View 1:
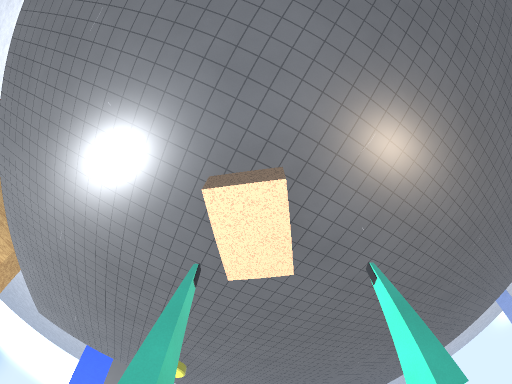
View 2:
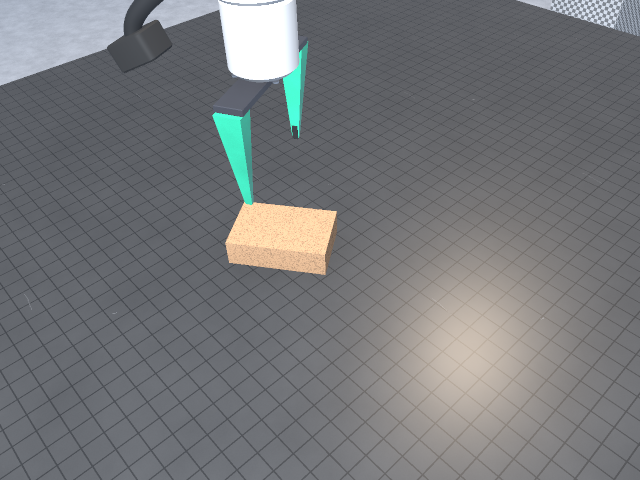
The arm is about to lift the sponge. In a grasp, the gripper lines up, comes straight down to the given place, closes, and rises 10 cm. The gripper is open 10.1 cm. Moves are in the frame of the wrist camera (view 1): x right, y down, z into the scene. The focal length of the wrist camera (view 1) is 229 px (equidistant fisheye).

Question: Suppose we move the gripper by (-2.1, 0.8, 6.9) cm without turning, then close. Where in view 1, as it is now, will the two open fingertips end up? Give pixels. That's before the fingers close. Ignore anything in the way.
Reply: (196, 249) and (309, 251)

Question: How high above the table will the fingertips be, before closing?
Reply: 1.5 cm

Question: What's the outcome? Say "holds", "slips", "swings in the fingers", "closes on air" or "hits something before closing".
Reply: holds

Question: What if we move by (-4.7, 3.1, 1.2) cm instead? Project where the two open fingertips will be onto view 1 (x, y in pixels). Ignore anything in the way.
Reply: (144, 296) and (287, 307)

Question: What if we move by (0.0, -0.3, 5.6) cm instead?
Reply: (216, 241) and (337, 241)

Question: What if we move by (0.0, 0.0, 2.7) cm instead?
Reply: (209, 254) and (350, 254)

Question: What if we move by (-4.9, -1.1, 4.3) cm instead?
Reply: (154, 233) and (282, 238)

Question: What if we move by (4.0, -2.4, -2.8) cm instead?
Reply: (273, 237) and (447, 229)

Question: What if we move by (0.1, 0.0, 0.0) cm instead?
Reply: (201, 266) and (367, 265)

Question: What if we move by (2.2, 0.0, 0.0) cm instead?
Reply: (237, 268) and (395, 261)

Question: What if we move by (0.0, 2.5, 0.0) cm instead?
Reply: (203, 304) and (362, 301)
